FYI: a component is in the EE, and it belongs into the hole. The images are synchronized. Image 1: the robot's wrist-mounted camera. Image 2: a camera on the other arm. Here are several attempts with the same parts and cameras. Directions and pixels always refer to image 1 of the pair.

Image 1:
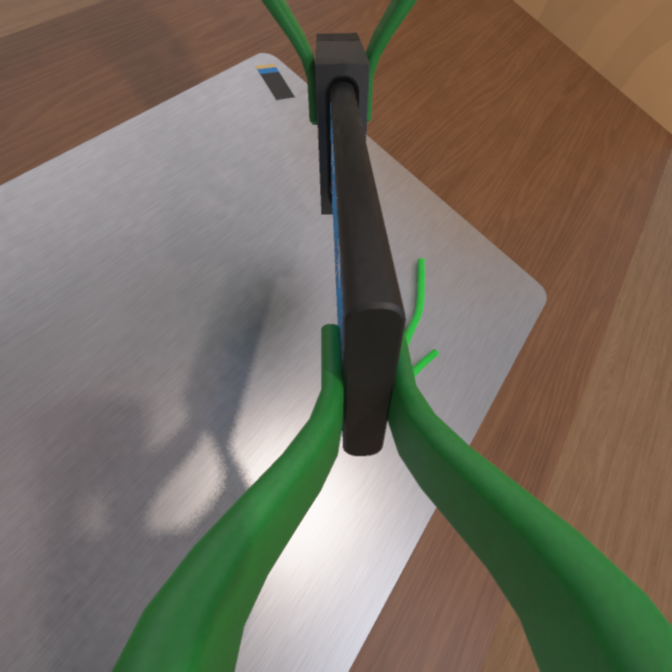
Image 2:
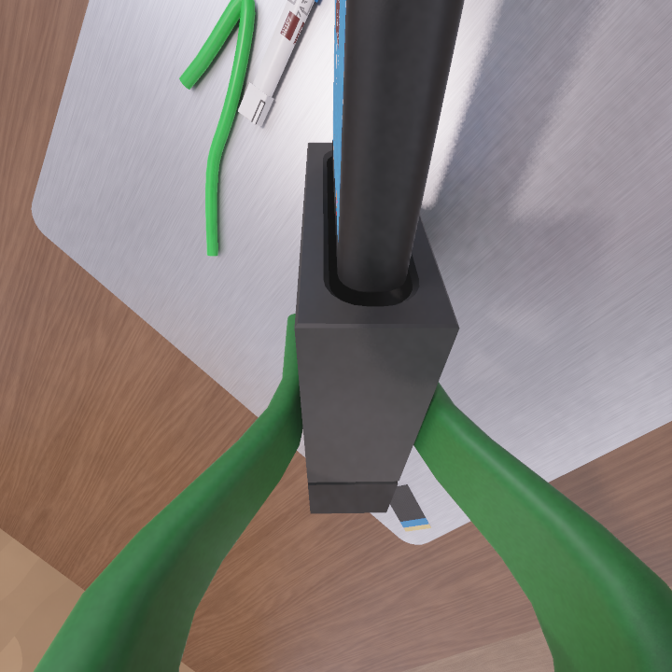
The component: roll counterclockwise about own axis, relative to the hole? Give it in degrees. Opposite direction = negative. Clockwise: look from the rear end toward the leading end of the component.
0.0
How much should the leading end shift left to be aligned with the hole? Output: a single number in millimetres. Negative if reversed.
0.0
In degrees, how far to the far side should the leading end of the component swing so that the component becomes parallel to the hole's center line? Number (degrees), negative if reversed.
0.0
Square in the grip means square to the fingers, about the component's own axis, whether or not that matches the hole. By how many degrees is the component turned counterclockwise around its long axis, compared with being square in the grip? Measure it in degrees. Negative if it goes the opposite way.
0.0
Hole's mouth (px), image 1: (342, 149)
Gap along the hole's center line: 0.1 mm

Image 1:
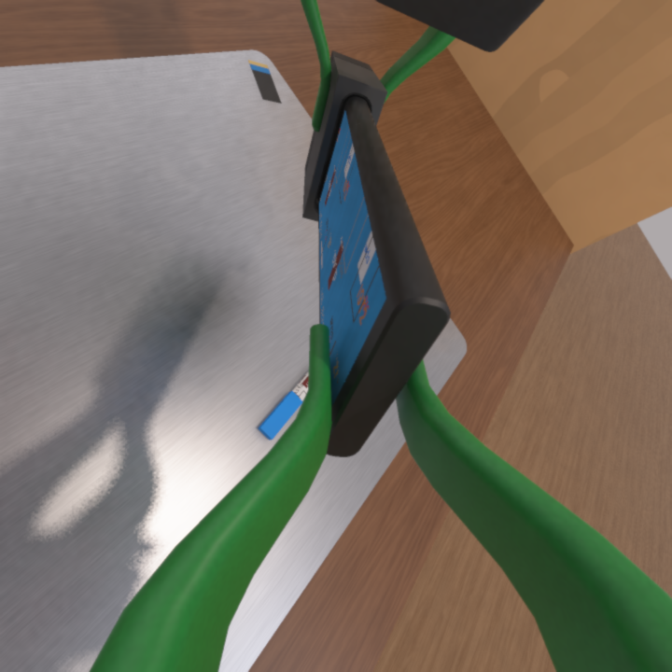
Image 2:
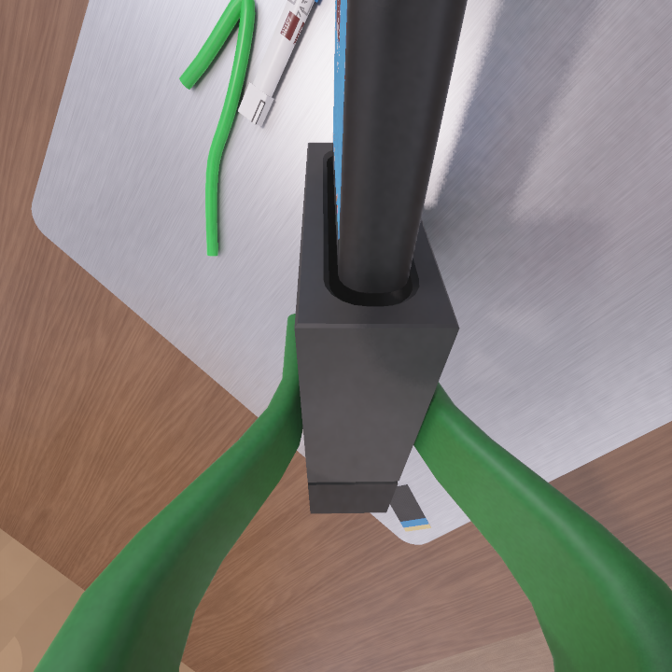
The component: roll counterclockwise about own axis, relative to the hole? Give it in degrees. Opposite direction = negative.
0.0
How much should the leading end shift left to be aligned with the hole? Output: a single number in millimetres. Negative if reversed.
0.4
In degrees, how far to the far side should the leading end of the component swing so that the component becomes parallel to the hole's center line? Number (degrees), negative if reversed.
0.6
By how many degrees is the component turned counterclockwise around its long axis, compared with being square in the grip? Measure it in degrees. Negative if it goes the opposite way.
-17.7
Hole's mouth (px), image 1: (340, 162)
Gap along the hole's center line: 0.4 mm
